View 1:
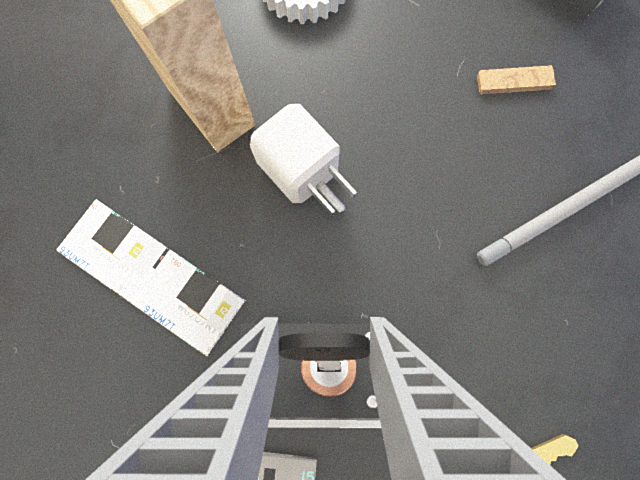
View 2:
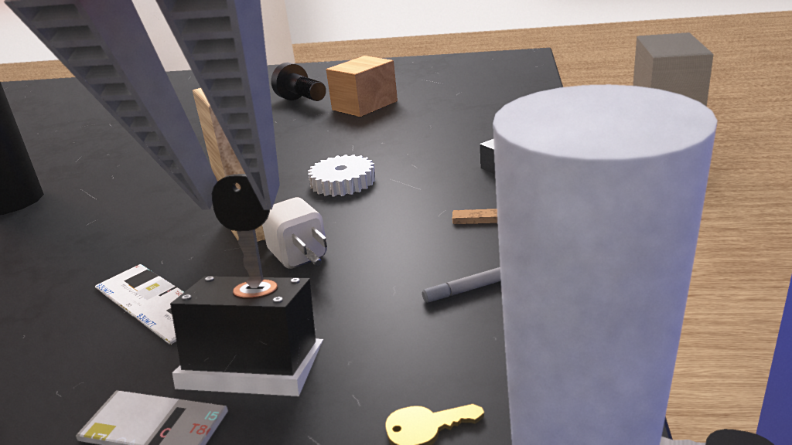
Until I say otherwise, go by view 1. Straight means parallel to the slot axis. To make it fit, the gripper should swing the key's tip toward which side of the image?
Left
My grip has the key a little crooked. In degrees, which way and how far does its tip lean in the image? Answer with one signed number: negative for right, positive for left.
-3°
